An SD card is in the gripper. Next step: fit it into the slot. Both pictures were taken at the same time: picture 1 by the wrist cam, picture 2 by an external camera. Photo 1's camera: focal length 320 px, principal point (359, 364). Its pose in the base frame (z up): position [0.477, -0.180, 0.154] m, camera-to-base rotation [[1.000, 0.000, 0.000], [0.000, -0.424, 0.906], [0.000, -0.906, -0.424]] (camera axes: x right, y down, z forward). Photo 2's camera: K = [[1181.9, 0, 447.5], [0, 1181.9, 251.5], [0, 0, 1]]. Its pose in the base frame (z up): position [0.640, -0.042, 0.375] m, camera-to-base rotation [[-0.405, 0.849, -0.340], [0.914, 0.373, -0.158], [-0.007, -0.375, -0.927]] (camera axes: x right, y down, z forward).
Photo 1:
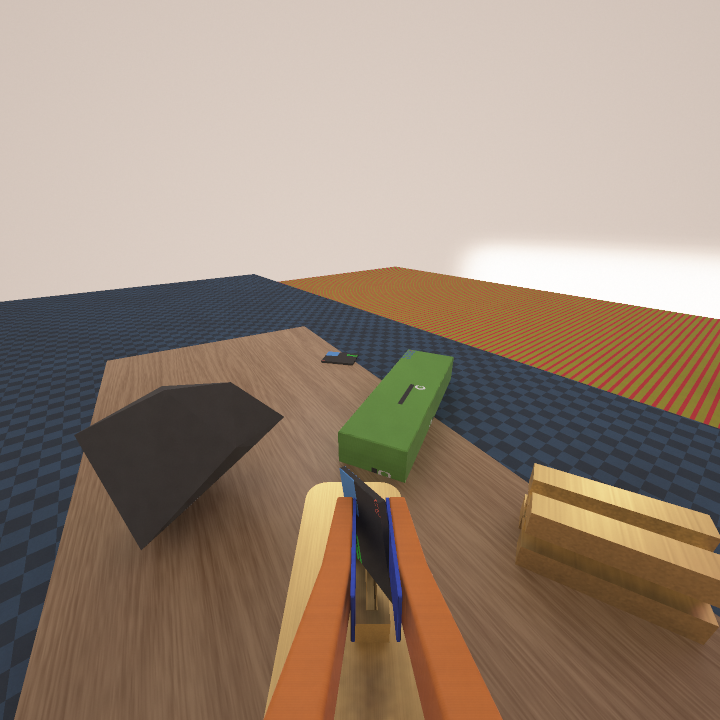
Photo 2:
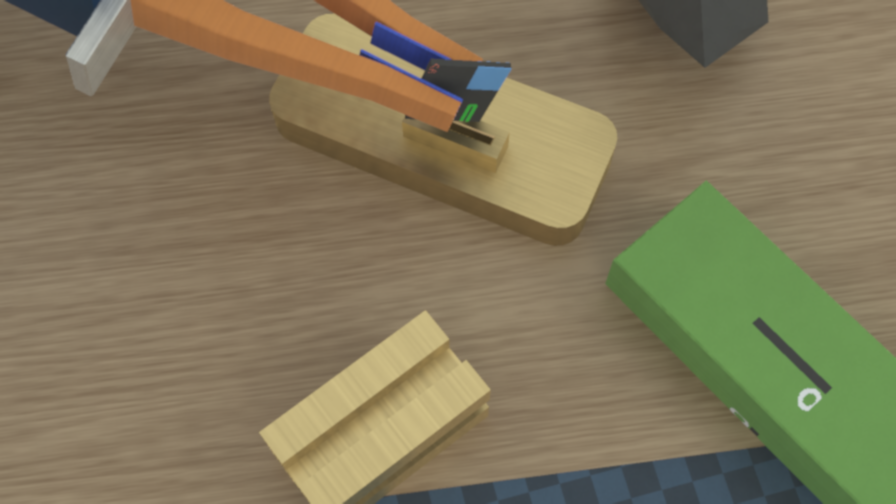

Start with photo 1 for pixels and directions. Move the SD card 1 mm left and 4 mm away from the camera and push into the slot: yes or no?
No. Tilt the SD card's top 8.5 deg right and 13.6 deg toward the camera, pivoting on its leading end. Twist it 30.1 deg clockwise, as seen from its top. Then make that move, and slide it straight in.
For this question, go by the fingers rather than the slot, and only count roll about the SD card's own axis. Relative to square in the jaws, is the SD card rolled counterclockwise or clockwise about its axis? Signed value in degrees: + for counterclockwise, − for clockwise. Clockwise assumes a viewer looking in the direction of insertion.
29.1
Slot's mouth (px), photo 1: (370, 567)
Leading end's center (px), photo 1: (373, 573)
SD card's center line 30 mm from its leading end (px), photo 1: (360, 488)
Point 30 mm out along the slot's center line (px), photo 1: (372, 502)
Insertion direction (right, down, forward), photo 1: [0.00, 0.91, 0.42]
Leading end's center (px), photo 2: (442, 117)
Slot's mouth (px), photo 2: (455, 126)
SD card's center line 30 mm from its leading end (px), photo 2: (469, 67)
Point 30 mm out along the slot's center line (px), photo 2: (455, 77)
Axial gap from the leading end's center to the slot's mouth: 4 mm
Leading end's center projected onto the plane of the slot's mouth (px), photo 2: (442, 123)
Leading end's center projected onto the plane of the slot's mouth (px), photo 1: (373, 580)
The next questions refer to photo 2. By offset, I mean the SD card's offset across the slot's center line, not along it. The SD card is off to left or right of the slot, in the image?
Left
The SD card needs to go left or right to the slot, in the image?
Right
